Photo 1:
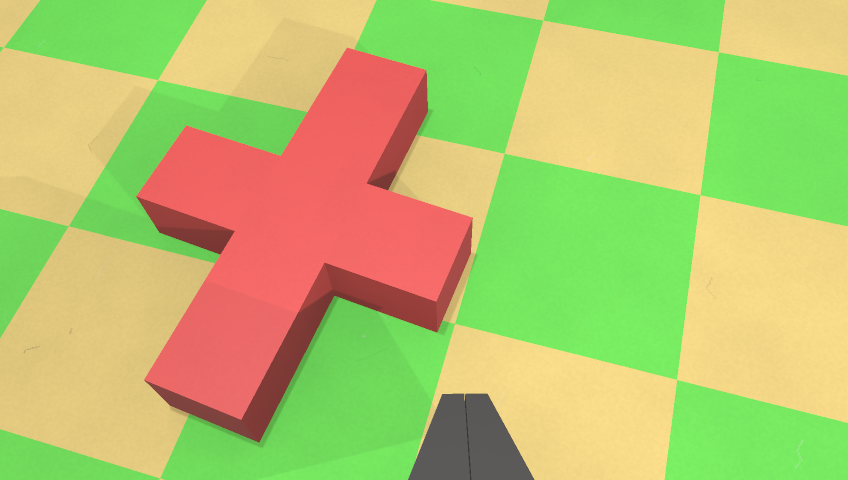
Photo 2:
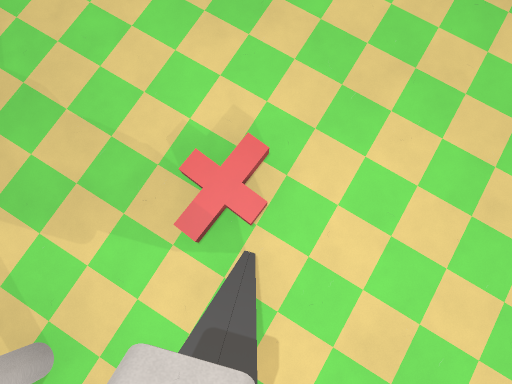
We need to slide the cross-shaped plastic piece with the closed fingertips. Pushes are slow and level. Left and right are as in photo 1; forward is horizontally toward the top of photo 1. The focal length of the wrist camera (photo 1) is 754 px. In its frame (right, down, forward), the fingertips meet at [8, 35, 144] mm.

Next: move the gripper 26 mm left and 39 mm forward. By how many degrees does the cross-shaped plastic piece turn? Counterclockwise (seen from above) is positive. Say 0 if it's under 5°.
10
